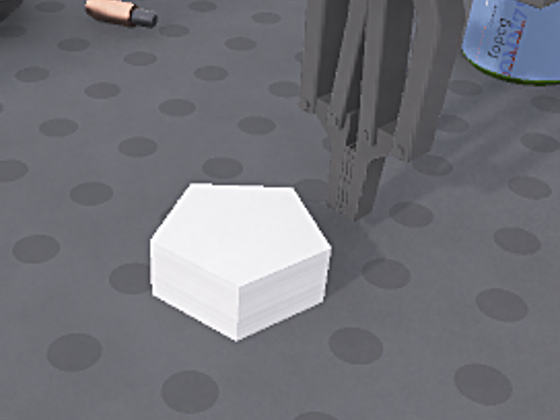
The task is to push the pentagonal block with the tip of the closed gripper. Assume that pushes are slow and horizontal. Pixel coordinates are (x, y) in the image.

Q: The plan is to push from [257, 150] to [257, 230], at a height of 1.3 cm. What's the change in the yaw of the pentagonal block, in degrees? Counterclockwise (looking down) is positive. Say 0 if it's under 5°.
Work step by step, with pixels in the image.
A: In the image, it goes mostly down.
The center of mass is at [239, 254].
The push's line passes right of the center of mass.
Pushing down, right of the center of mass, turns it clockwise.
Answer: -16
